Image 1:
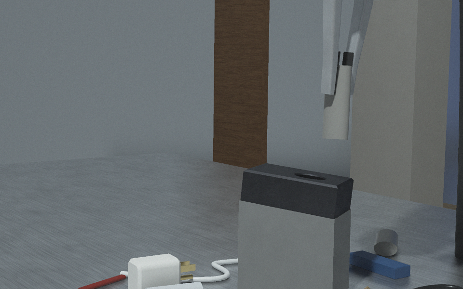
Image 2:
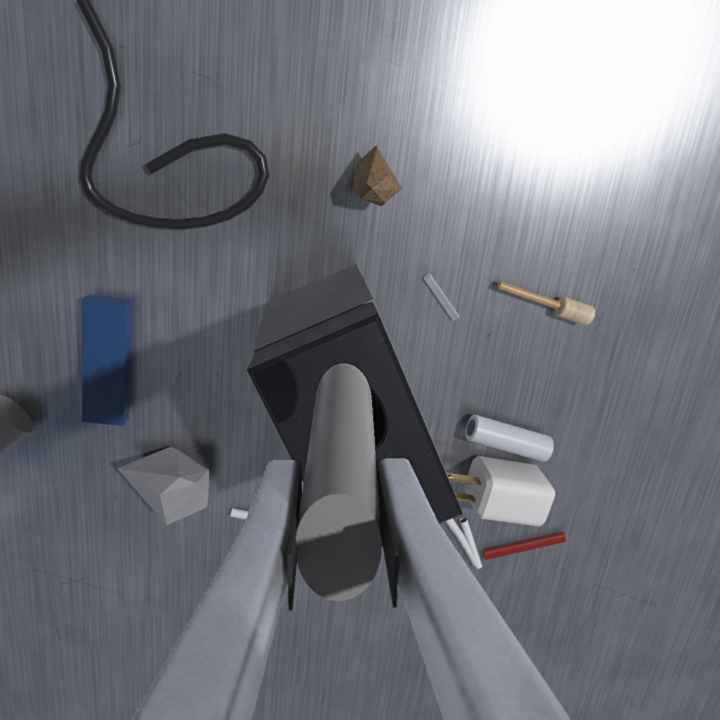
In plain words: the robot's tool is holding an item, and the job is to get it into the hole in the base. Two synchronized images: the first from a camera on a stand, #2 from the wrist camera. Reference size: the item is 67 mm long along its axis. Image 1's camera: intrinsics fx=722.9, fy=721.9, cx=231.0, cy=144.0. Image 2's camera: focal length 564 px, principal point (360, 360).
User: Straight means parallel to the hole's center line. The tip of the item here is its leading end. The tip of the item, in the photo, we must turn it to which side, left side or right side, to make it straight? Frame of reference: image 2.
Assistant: left
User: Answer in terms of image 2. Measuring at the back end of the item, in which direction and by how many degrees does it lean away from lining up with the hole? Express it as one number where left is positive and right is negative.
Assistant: +3°
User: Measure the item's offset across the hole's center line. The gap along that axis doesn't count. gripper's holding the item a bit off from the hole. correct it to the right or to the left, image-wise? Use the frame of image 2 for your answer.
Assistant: to the right
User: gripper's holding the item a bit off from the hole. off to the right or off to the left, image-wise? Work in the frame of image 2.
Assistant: to the left
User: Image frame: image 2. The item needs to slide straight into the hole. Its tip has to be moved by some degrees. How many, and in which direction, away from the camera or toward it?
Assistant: 7 degrees, away from the camera.
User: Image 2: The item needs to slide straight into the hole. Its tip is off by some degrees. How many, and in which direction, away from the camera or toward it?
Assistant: 7 degrees, toward the camera.
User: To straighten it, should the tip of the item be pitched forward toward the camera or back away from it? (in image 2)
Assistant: The tip should be pitched back away from the camera.
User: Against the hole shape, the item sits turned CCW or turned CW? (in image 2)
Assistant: CW
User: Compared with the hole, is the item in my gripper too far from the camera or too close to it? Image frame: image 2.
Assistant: It's too close to the camera.
